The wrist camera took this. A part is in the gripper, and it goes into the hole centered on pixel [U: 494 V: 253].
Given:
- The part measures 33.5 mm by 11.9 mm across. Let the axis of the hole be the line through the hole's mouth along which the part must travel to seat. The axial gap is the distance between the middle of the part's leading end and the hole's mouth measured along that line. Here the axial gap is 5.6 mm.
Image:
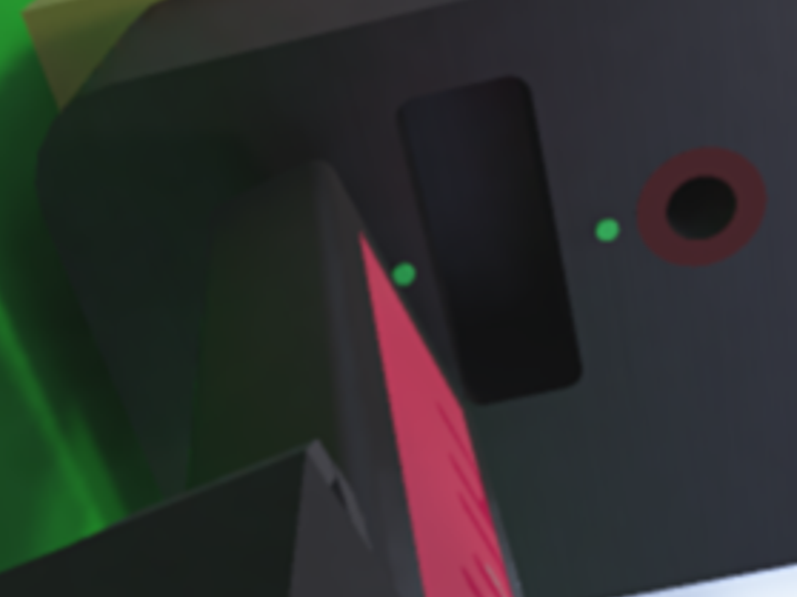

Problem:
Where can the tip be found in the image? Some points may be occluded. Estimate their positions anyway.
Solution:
(349, 324)
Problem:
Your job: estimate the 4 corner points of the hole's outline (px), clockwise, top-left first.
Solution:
(390, 102), (527, 70), (586, 384), (466, 409)
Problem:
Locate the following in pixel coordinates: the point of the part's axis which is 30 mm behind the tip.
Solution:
(381, 551)
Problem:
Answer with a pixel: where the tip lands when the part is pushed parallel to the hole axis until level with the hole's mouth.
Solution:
(350, 296)
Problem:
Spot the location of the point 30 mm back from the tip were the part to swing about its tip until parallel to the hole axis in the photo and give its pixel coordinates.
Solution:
(340, 540)
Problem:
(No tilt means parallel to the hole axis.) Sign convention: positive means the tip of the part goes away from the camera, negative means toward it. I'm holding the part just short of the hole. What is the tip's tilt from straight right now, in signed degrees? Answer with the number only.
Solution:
-3
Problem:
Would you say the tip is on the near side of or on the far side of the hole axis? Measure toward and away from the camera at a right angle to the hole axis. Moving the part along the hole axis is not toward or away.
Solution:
far side
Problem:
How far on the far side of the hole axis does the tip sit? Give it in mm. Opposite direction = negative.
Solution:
3
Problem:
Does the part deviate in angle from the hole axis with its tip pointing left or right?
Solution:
left
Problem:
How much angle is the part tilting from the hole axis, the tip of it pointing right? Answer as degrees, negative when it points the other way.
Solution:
-5
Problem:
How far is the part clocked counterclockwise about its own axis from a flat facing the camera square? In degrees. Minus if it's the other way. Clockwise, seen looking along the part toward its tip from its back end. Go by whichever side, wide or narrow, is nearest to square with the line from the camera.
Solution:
20
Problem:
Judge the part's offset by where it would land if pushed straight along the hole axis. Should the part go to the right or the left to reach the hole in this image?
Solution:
The right
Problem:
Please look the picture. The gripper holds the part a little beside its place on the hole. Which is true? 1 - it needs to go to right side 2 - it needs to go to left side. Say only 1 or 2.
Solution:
1
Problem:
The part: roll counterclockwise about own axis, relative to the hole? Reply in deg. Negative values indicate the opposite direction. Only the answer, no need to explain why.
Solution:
12
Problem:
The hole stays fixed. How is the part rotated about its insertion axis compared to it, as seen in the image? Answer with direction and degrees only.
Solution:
counterclockwise 12 degrees
